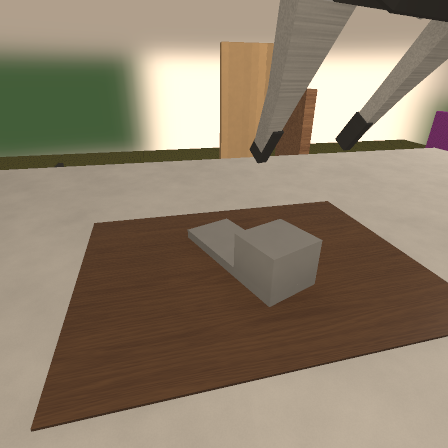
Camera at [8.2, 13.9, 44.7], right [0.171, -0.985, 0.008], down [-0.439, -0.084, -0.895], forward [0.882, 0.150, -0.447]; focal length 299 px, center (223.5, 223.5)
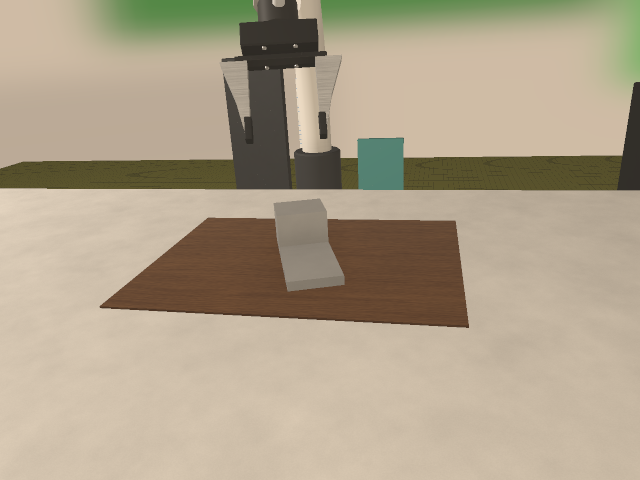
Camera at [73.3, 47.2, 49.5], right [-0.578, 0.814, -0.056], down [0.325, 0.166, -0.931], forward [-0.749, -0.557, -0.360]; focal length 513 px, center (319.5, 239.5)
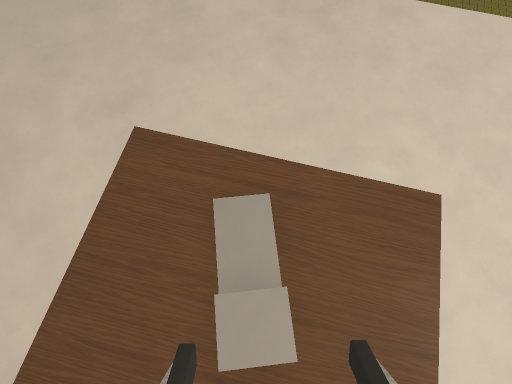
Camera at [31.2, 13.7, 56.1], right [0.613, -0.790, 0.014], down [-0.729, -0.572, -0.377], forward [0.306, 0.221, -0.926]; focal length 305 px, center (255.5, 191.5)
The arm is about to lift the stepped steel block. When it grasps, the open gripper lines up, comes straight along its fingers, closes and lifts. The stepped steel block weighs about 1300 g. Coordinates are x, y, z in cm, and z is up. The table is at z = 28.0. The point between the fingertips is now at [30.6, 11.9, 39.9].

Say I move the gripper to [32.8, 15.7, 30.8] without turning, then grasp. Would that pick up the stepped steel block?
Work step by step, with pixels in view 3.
Open fingertips: [198, 282] and [288, 281]
Their height above the table: 2.8 cm
Way in: clear.
The fingers overlap it by 2.4 cm from their tips.
Width at the pads: 5.4 cm
Once gripped, the pads press on it head-on.
Weight: about 1300 g
Center of mass: [251, 300]
The pads can hold that.
Answer: Yes

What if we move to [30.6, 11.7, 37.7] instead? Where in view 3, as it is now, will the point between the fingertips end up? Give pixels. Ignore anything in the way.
[272, 350]

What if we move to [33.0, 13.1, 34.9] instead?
[275, 298]
